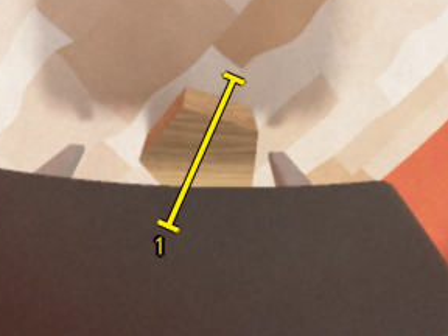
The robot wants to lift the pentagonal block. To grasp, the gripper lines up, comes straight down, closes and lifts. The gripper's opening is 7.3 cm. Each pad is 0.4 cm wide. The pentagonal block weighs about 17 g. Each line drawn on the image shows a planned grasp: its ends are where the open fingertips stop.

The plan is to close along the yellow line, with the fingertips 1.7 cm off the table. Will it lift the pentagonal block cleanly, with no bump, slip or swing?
Yes
